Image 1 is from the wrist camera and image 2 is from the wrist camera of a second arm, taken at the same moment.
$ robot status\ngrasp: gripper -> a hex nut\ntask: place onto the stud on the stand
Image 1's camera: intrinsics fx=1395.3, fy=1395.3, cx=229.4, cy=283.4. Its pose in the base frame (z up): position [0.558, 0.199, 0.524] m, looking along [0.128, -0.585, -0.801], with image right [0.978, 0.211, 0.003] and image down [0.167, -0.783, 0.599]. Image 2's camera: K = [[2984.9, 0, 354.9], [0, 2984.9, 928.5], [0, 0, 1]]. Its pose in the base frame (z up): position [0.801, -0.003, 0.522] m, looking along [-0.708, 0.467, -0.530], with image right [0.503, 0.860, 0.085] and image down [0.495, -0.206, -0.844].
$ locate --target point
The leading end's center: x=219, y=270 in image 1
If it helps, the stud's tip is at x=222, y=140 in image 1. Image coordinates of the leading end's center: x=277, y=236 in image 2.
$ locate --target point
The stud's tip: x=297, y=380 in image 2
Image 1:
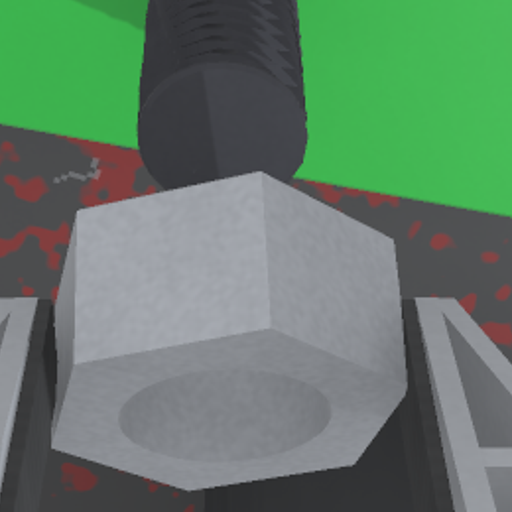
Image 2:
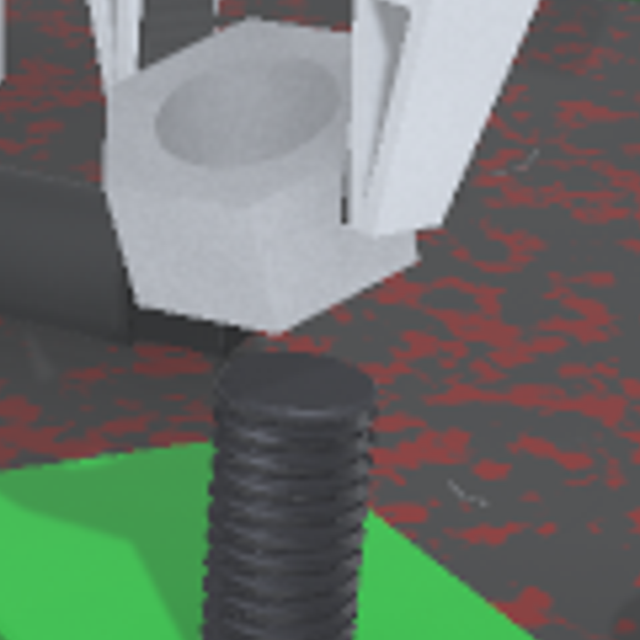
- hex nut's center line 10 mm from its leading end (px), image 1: x=223, y=377
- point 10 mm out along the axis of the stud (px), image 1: x=221, y=201
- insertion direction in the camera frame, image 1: [0.00, -0.60, 0.80]
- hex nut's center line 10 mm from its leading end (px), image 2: x=255, y=144
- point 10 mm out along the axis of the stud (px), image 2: x=306, y=279
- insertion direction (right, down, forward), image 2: [-0.09, 0.84, 0.53]
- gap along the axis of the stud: 15 mm
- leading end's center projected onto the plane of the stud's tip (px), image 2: x=266, y=387
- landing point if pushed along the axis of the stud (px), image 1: x=219, y=176
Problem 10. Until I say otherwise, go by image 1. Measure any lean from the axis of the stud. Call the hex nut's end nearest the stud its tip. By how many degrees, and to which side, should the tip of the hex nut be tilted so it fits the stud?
2° to the right
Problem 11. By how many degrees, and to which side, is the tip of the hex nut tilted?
2° to the left
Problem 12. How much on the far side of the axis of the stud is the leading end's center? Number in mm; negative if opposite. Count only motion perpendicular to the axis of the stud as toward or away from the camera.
4
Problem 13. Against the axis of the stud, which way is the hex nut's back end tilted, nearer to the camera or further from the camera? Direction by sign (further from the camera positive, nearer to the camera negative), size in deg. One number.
22
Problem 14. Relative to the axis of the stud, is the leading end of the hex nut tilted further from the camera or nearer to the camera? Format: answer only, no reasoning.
nearer
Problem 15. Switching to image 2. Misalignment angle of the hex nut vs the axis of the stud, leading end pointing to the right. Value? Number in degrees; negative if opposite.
15
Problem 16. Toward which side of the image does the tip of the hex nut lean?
Right
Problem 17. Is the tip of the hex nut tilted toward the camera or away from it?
away
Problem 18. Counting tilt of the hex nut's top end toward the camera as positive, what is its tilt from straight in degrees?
17°
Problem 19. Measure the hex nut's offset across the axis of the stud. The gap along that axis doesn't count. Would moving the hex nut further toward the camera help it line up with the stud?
No
